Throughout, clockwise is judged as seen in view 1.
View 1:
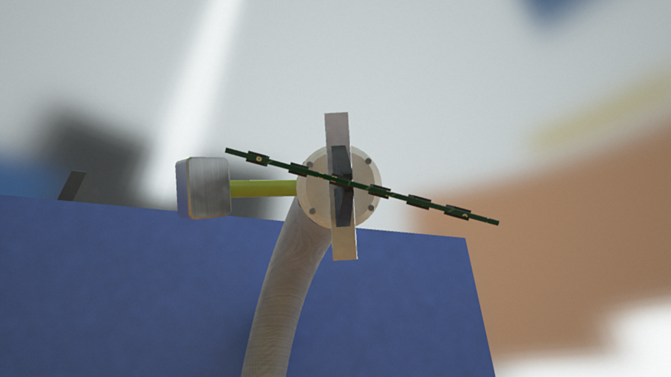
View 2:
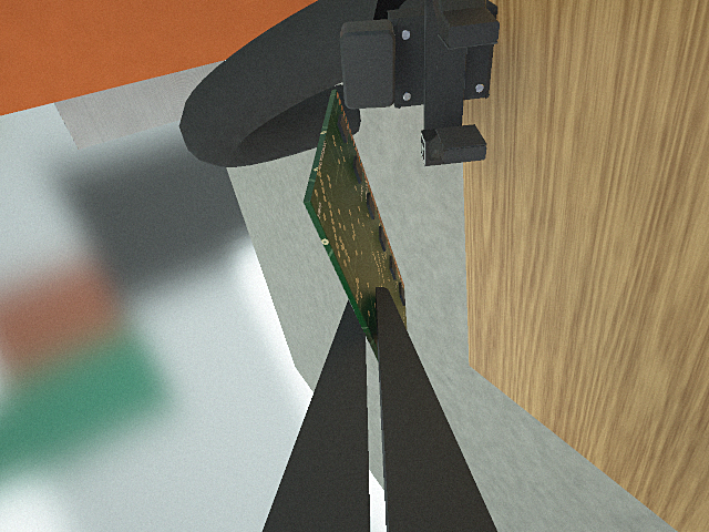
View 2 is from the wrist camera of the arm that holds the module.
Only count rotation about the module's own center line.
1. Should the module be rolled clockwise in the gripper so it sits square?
no
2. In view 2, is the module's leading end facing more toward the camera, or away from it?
away
